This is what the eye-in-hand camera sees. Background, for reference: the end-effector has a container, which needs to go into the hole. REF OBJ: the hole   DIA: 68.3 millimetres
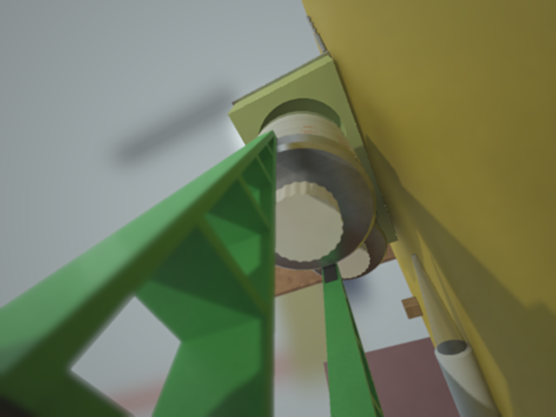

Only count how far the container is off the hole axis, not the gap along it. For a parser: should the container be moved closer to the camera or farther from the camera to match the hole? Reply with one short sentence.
It should be moved farther from the camera.
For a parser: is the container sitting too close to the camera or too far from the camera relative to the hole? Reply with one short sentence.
It is too close to the camera.
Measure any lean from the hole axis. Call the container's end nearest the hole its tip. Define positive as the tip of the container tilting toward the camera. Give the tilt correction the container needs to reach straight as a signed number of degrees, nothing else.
3.4
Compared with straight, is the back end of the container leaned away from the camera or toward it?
Toward the camera
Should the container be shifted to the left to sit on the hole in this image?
No
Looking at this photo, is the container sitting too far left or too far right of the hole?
It's sitting too far left.
